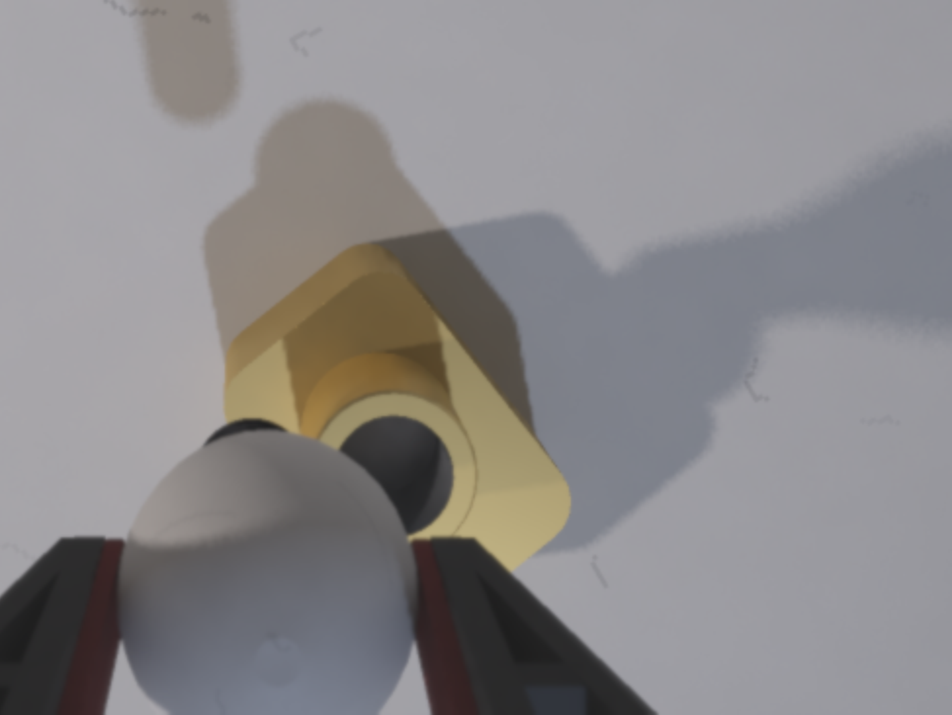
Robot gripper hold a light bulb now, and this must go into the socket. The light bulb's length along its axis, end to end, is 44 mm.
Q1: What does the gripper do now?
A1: Tilt the light bulb's rear end 3° left and 2° away from the camera, pivoting on its leading end. Move the light bulb 16.6 mm right and 6.7 mm away from the camera. Then slide it straight in.

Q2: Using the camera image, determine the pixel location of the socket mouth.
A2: (393, 476)

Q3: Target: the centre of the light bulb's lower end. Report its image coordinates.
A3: (251, 476)

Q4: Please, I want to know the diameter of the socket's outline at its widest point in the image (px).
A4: 123 px

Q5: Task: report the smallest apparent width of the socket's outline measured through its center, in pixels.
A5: 121 px

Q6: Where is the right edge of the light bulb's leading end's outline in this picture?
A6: (308, 464)

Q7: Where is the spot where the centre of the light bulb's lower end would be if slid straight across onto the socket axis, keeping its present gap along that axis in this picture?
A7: (402, 508)

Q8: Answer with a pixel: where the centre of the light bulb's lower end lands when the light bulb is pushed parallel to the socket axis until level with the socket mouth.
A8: (250, 446)

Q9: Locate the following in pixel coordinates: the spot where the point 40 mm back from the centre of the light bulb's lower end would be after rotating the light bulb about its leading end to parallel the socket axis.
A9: (255, 663)
